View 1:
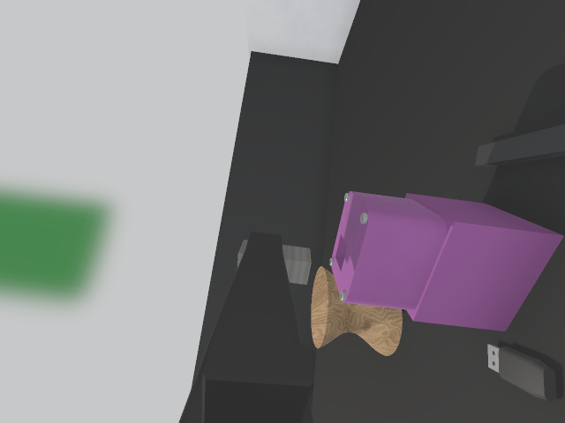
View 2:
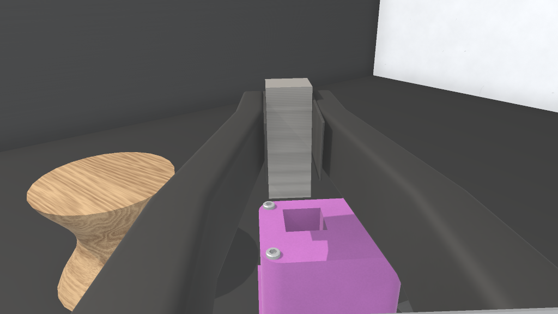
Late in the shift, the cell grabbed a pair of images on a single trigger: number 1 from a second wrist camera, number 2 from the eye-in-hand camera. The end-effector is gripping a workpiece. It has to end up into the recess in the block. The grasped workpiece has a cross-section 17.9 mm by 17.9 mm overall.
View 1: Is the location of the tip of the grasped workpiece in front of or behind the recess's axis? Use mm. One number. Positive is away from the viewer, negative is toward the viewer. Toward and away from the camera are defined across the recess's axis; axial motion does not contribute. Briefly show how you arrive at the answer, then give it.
View 1: tip at [308, 266], recess at [340, 252]
View 2: tip at [288, 188], recess at [304, 219]
Let g be the gap along the axis, d the offset away from view 1's camera, and s the offset downward in view 1
s ≈ 12.3 mm
In view 1 it looks 20.9 mm out along the axis: 0.96 g + 0.28 d - 0.01 s = 20.9
In view 2 it looks -7.2 mm across the axis (right is positive): -0.63 d - 0.78 s = -7.2
Solving: g = 23.0 mm, d = -3.8 mm
Answer: -3.8

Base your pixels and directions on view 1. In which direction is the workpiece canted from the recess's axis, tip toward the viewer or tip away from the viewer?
toward

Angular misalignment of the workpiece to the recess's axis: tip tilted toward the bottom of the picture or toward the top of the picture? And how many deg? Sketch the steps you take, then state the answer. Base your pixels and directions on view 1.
Tip at [308, 266]
30 mm back along its center line: [265, 260]
If it were straight, that would be at [265, 260]
The difference has a component of 0.5 px toward the top of the picture
At about 1.48 px/mm, that's 0.5 / 1.48 = 0.3 mm
Its tail end leans asin(0.3 / 30) = 1° that way, so its tip points toward the bottom of the picture
Answer: 1° down
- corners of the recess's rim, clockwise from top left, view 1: [340, 233], [347, 246], [340, 271], [335, 256]
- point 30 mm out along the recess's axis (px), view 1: [299, 247]
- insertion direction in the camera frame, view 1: [0.99, 0.13, 0.03]
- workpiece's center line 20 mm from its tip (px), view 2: [288, 146]
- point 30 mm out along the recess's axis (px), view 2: [305, 164]
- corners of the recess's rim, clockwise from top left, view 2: [282, 209], [320, 207], [327, 229], [285, 231]
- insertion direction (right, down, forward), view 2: [0.01, 0.91, 0.41]
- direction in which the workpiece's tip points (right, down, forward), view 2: [0.02, 0.93, 0.38]
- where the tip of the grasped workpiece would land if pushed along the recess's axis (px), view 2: [288, 231]
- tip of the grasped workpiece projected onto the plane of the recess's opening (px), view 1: [341, 269]
